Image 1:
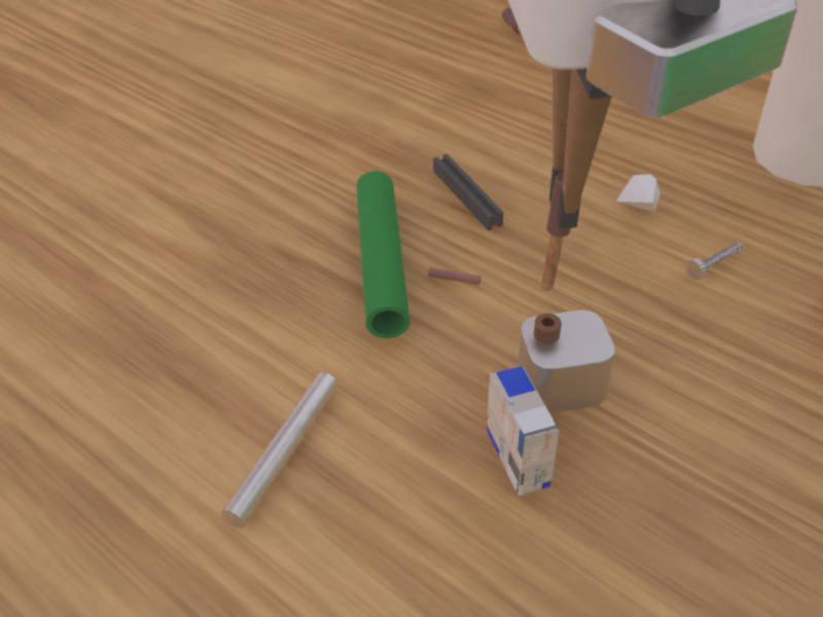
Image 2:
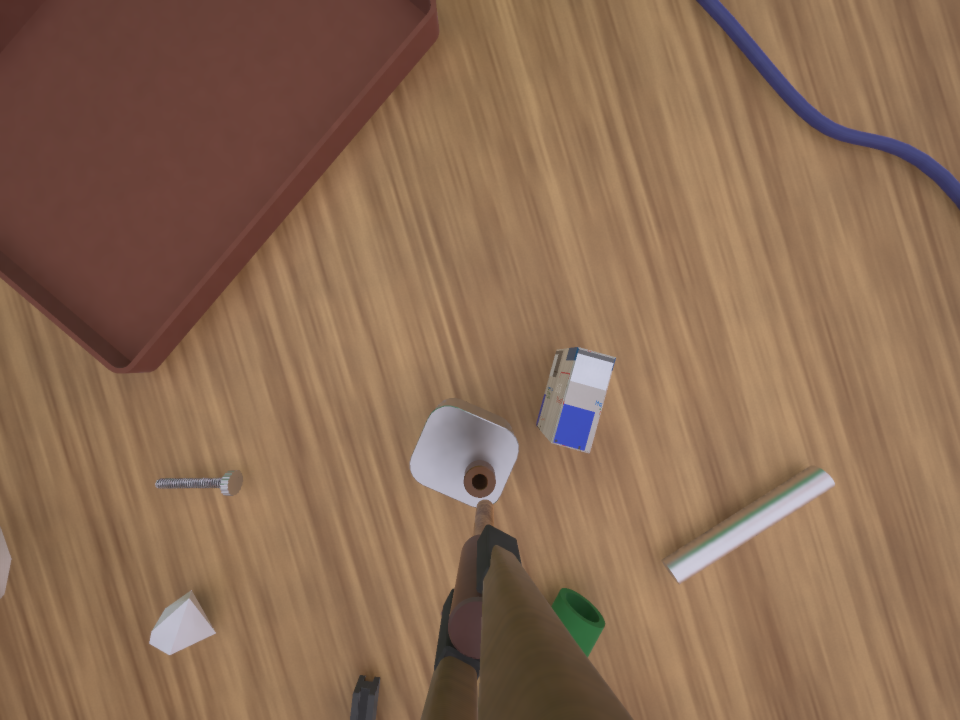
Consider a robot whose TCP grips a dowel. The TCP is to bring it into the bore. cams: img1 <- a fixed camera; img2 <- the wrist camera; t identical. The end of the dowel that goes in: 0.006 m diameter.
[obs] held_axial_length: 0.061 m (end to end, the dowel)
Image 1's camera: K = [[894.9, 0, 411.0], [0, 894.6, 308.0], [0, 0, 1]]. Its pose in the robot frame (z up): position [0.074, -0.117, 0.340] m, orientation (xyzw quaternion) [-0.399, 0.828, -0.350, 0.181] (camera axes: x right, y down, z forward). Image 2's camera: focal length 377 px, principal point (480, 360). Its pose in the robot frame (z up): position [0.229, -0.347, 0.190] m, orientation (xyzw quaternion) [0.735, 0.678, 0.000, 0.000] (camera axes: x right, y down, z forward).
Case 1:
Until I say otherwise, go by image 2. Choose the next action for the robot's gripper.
Tilt the dowel's rear end 3.0° away from the viewer, pivoting on its tip. Move the dowel 1.8 mm to the left and 1.7 mm toward the viewer. Then guide it straight in.

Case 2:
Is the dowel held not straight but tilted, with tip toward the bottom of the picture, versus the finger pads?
Yes

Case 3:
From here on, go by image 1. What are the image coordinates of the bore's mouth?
(548, 321)

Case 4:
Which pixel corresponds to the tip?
(547, 286)

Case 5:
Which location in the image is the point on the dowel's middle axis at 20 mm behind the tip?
(553, 253)

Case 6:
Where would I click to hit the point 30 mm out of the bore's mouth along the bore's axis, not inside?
(553, 274)

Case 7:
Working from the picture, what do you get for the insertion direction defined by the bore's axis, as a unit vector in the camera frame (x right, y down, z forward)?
[0.02, 0.72, 0.69]

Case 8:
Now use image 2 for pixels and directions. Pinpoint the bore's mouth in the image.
(479, 482)

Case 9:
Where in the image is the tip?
(485, 508)

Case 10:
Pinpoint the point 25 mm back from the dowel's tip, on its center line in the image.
(483, 540)

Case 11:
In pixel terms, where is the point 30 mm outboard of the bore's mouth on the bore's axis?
(479, 512)

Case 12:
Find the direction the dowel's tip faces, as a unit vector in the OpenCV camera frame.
[0.03, 0.05, 1.00]

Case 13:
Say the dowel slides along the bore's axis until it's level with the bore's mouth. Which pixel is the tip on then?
(484, 486)

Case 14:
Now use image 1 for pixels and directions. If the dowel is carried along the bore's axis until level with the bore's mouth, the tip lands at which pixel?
(543, 321)

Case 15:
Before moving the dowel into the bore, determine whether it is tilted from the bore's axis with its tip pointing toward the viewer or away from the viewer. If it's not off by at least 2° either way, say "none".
none

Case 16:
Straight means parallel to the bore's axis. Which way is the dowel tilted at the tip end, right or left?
Left

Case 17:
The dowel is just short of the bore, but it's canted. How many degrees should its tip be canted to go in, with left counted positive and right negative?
-3.5°
